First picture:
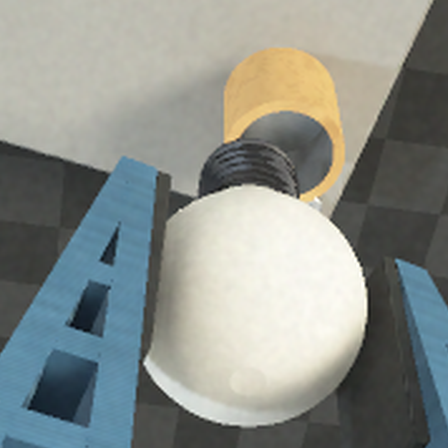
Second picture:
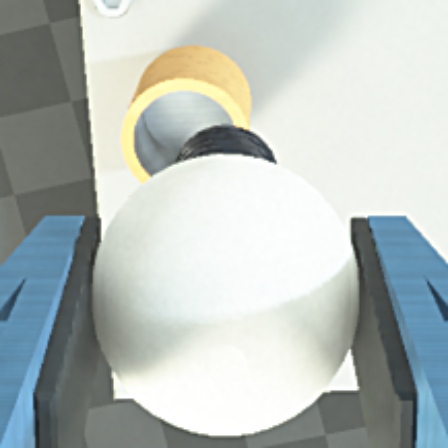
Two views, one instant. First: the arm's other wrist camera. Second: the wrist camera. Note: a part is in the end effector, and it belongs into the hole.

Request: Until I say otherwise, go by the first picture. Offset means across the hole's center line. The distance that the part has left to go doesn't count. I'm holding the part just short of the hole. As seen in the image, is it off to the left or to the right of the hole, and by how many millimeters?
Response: To the left, 5.4 mm
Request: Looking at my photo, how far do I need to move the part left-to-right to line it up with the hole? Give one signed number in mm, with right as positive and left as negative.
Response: +5.4 mm
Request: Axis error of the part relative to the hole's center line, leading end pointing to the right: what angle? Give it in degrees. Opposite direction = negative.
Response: +1
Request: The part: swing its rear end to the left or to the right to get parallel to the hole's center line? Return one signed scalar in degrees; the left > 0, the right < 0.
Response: -1
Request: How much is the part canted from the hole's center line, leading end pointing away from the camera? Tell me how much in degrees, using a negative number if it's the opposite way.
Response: +2
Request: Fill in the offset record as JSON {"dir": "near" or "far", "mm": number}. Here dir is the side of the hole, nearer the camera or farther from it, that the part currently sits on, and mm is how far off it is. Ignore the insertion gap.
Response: {"dir": "near", "mm": 2.9}
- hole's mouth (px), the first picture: (284, 155)
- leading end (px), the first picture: (248, 180)
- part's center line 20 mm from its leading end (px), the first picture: (248, 257)
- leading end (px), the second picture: (225, 171)
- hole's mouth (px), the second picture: (185, 140)
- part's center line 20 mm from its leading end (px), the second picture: (225, 241)
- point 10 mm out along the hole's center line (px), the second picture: (179, 166)
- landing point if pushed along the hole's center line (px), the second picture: (228, 142)
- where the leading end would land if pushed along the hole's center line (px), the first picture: (247, 140)
